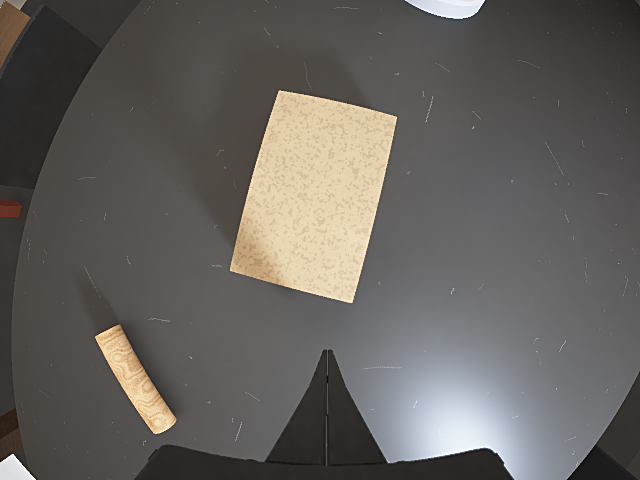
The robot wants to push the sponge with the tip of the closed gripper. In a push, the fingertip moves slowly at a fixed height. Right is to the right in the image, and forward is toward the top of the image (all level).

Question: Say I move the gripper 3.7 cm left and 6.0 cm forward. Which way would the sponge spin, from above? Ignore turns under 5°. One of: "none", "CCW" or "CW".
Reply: CW
